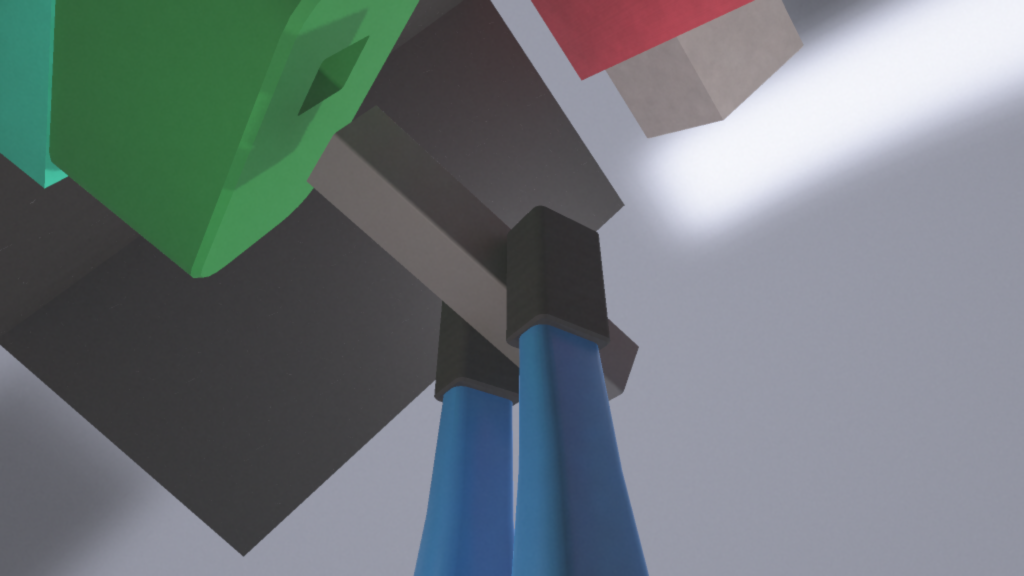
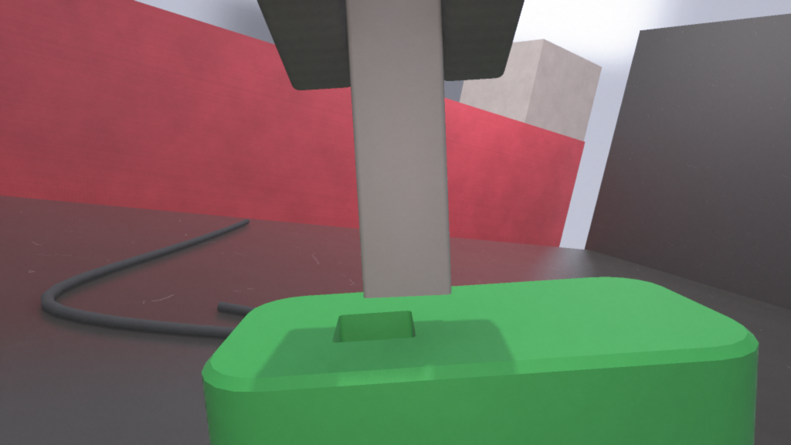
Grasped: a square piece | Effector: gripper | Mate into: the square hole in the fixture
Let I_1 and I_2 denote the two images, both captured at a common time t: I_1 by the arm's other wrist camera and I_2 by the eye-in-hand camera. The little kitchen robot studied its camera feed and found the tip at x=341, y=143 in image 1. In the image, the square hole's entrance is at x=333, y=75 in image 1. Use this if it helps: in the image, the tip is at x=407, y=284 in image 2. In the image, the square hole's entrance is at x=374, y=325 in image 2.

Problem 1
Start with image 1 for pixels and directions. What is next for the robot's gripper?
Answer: Twist the square piece 2° counterclockwise, as seen from its back end. Move the square piece 8.0 mm up in the image. Then slide it straight in.
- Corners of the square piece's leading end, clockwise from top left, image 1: x=334, y=133, x=377, y=104, x=348, y=151, x=305, y=182
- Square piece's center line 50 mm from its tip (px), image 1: x=544, y=324
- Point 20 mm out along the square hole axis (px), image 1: x=419, y=153
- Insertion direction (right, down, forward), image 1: [-0.74, -0.66, -0.14]
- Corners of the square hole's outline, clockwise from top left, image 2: x=339, y=315, x=411, y=310, x=416, y=337, x=331, y=342
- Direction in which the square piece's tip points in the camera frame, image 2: [0.05, 0.99, 0.14]
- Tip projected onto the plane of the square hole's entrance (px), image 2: x=409, y=333
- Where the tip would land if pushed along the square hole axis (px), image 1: x=304, y=109
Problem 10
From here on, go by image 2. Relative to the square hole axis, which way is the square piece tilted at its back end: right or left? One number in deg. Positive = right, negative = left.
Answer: 0
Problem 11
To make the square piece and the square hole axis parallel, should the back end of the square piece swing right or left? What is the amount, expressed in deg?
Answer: 0°
